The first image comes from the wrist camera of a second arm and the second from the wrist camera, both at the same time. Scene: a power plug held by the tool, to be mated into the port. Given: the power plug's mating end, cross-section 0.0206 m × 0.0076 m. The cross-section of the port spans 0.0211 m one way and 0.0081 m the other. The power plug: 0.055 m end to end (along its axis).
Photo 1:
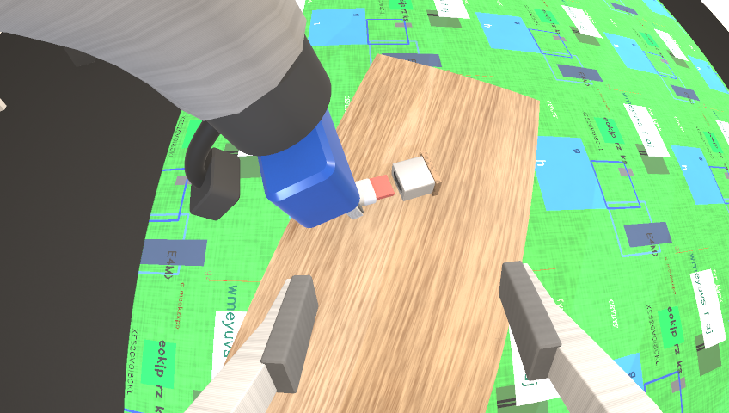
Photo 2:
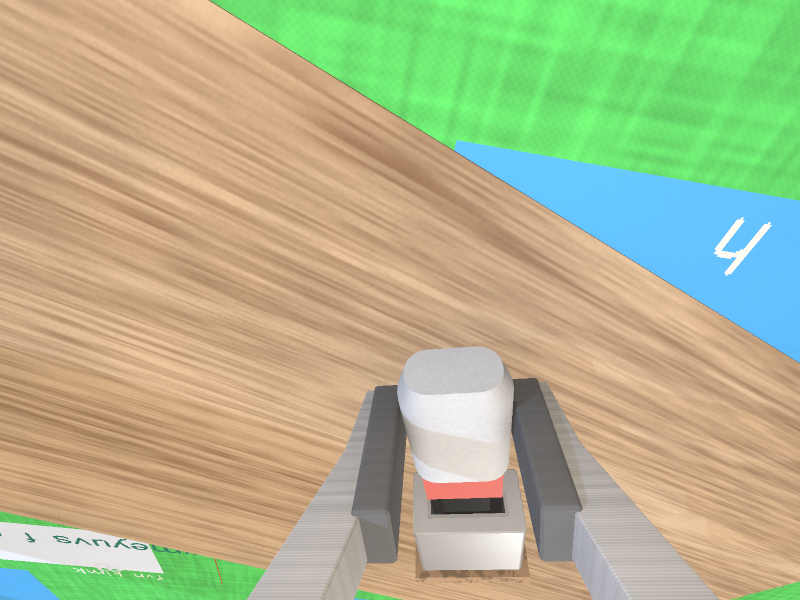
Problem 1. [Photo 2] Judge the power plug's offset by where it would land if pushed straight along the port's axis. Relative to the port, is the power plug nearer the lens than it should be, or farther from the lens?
Farther
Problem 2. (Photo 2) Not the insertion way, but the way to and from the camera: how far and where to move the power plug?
0.7 mm closer to the camera
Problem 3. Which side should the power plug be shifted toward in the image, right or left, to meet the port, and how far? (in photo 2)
Right, 0.7 mm
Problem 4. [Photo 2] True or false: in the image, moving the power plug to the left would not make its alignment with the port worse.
False
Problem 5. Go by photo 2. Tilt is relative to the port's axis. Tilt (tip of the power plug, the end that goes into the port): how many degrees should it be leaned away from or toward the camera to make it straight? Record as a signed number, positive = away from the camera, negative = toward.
-3.6°
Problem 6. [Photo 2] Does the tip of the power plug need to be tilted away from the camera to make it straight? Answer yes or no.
no
